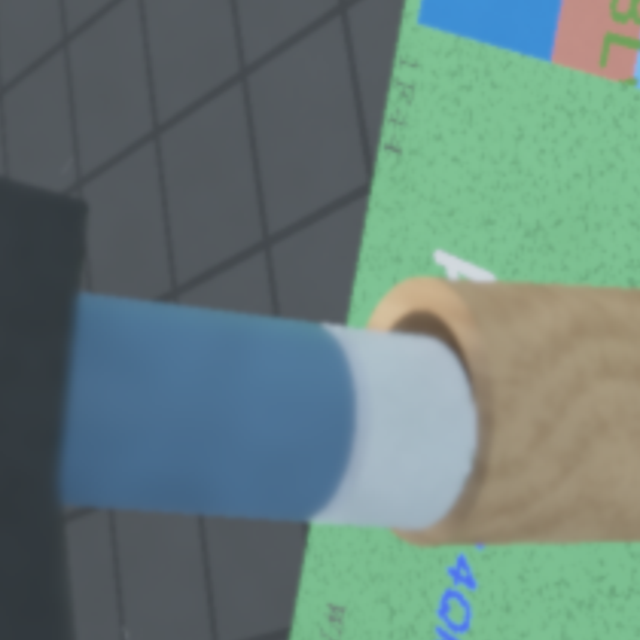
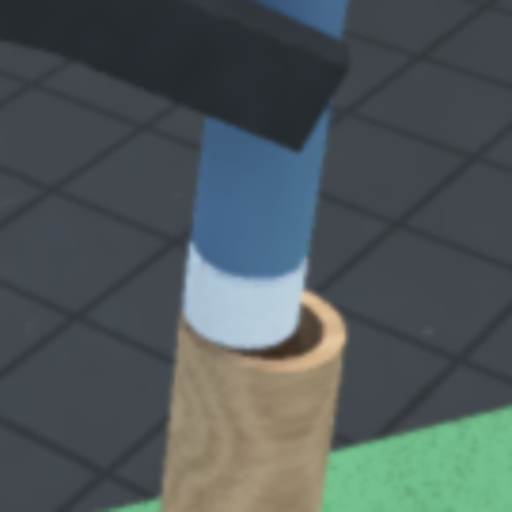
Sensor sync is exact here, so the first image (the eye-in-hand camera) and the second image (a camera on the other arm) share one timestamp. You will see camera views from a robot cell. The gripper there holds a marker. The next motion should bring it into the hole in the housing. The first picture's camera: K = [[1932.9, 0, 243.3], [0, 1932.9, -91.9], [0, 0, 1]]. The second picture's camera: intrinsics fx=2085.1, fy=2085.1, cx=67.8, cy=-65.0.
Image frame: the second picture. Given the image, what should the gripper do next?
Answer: Swing the marker's back end 5° away from the camera, pivoting on its leading end. Shift the marker 3 mm right. Then push it straight in.
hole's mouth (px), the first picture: (419, 409)
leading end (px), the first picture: (428, 433)
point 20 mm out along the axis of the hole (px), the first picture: (150, 405)
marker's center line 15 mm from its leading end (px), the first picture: (234, 413)
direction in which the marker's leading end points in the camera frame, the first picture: [0.86, 0.21, 0.47]
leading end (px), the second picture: (239, 318)
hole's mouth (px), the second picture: (262, 324)
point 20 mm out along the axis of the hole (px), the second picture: (282, 160)
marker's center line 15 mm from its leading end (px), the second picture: (255, 203)
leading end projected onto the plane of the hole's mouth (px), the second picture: (238, 323)
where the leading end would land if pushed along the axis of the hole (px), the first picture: (436, 433)
